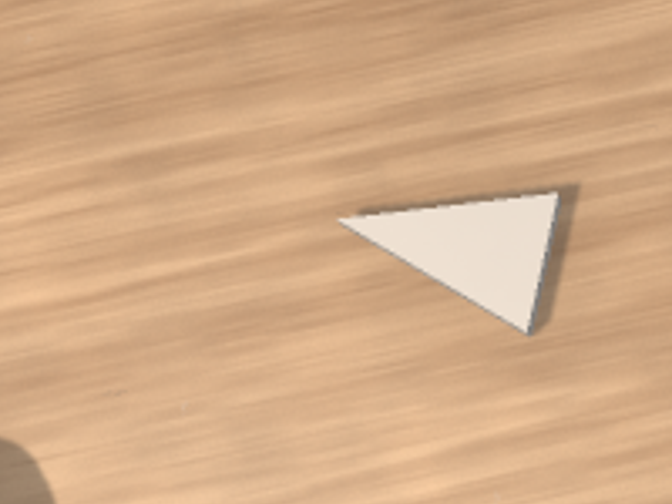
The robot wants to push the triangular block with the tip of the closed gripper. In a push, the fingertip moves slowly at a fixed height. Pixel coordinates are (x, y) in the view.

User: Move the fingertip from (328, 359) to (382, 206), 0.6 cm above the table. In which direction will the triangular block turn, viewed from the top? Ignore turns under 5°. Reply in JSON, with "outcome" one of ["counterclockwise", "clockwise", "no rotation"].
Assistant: {"outcome": "clockwise"}
